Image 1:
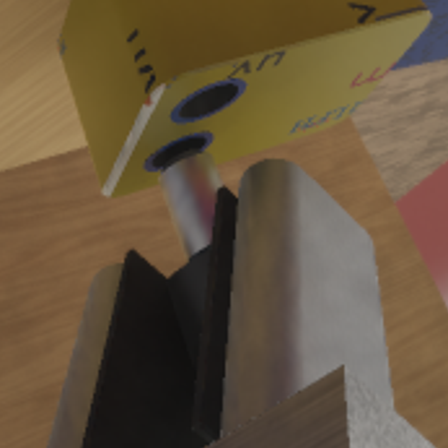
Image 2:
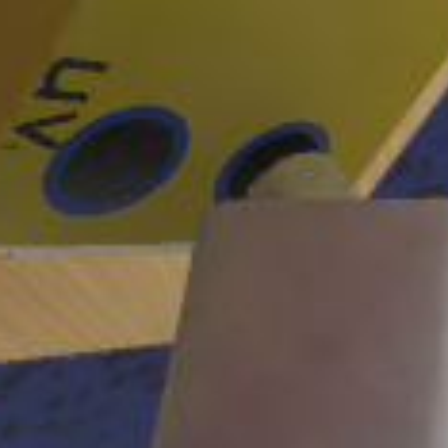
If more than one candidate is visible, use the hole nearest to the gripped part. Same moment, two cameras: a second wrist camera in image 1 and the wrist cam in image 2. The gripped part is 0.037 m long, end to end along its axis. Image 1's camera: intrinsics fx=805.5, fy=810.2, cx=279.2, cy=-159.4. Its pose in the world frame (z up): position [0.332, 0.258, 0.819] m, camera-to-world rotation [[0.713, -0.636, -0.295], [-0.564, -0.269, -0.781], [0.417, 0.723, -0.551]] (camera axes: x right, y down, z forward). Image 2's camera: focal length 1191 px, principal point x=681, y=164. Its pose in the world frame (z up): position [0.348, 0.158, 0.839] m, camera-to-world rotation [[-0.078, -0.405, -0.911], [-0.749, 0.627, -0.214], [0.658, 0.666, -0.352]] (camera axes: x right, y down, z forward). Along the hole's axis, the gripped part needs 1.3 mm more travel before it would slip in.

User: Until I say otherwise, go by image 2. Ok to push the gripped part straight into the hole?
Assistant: Yes. It's lined up and straight, so slide it straight in.
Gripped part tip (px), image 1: x=182, y=159
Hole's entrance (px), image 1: x=179, y=151
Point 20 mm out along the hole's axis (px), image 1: x=232, y=295
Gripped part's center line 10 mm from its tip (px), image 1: x=208, y=228
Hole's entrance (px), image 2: x=273, y=169
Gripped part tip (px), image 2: x=281, y=179
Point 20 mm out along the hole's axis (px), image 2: x=409, y=338
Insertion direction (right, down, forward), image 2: [-0.66, -0.67, 0.35]
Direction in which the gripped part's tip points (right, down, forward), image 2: [-0.66, -0.67, 0.35]
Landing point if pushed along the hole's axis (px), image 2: x=273, y=169
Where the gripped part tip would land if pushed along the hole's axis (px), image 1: x=179, y=151
